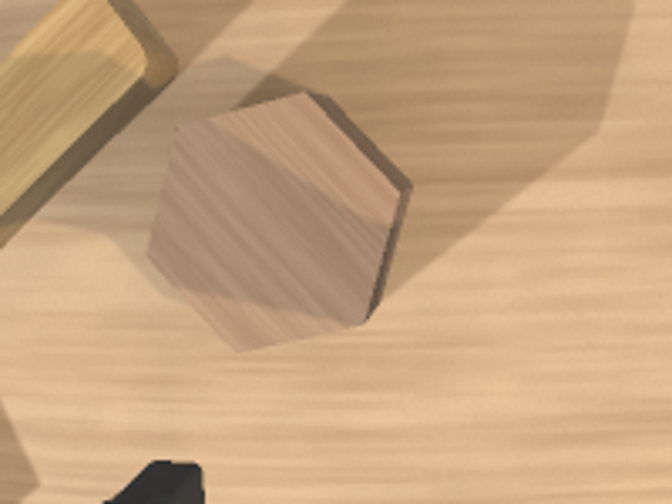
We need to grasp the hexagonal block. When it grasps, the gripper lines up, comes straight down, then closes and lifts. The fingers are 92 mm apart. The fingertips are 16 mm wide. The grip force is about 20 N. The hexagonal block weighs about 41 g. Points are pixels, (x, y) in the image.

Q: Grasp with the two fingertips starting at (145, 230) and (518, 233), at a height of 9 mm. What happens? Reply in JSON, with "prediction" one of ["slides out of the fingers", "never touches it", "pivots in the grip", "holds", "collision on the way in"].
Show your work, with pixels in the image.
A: Way in: clear.
The fingers overlap it by 19 mm from their tips.
Width at the pads: 56 mm
Once gripped, the pads press on it about 5° from head-on.
Weight: about 41 g
Center of mass: (283, 219), 4 mm horizontally from the middle of where it's gripped
The pads can hold that.
Answer: {"prediction": "holds"}
